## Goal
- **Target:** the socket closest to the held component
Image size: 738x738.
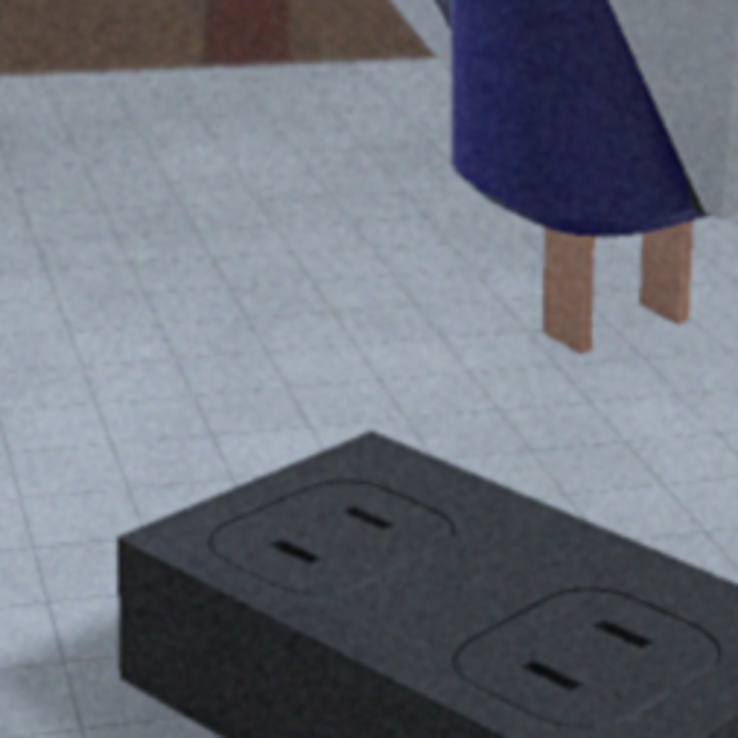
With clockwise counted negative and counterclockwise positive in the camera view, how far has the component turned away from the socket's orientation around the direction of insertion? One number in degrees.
-14°
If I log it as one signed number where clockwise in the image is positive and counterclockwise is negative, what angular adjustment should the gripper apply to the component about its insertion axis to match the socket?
-14°
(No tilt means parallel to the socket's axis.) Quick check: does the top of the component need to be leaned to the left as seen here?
No.
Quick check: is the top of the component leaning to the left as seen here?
Yes.
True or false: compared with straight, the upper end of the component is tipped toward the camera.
True
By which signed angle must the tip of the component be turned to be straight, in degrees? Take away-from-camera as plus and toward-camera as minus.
-3°
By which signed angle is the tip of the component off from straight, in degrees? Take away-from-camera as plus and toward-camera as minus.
+3°
